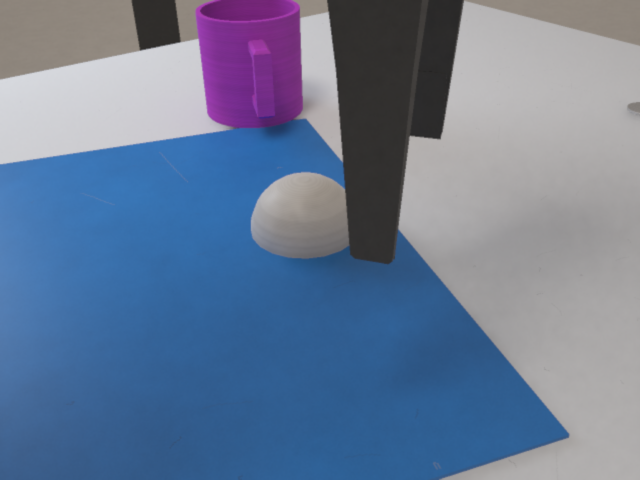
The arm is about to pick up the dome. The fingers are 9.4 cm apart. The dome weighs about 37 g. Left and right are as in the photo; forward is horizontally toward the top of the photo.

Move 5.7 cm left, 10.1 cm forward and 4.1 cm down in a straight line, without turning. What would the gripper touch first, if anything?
Nothing
